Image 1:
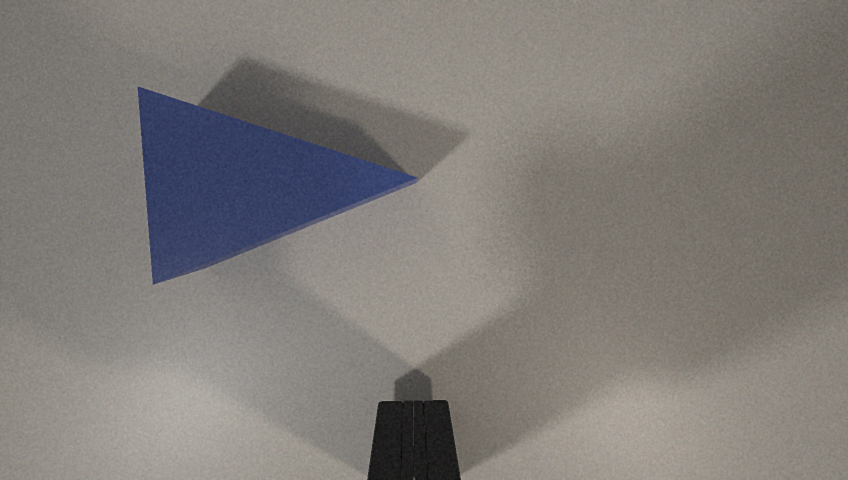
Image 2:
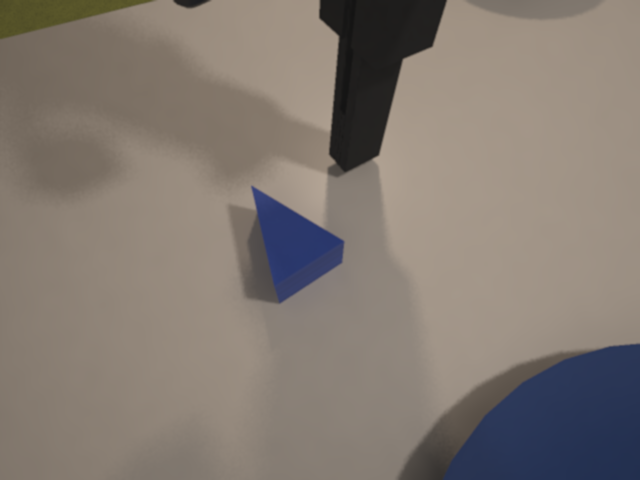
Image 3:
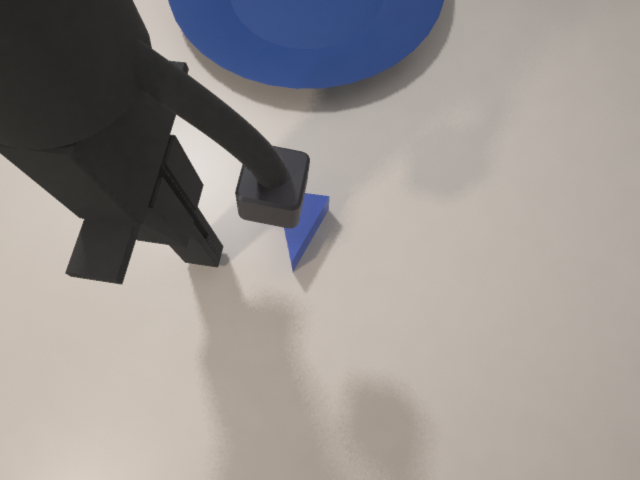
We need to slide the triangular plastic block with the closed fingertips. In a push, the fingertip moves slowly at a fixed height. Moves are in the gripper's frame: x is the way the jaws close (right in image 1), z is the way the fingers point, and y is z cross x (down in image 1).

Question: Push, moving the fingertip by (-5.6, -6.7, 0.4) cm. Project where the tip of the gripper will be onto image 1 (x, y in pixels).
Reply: (154, 156)

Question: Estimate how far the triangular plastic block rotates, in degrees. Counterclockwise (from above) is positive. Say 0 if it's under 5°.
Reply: -50
